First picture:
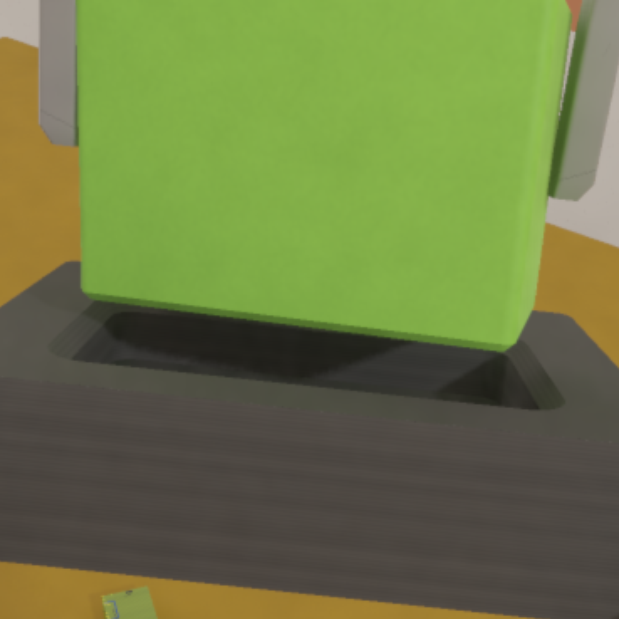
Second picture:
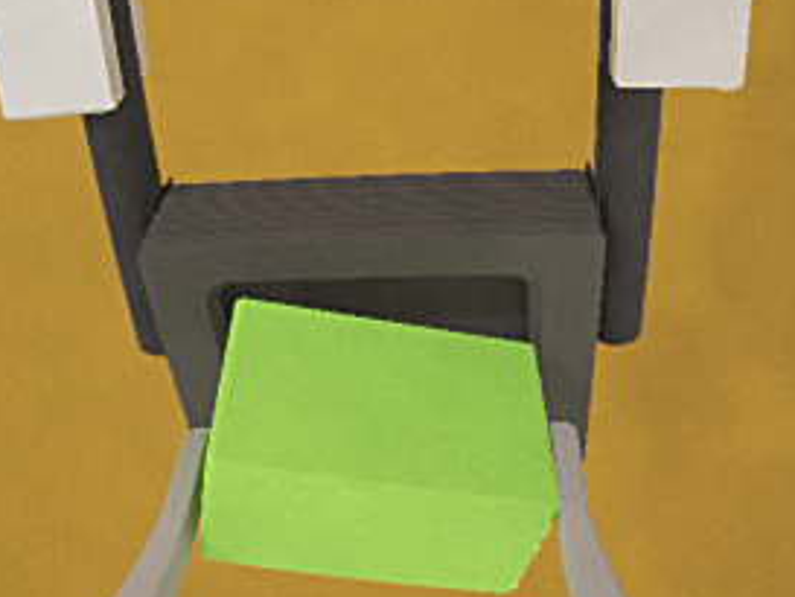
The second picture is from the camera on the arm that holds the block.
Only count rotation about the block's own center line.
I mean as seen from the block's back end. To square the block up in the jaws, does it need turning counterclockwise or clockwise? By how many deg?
counterclockwise, 16.3 deg

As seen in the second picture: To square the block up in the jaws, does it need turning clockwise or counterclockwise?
counterclockwise

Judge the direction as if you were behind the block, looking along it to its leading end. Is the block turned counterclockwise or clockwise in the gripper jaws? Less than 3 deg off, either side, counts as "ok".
clockwise

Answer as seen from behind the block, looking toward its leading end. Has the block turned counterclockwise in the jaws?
no
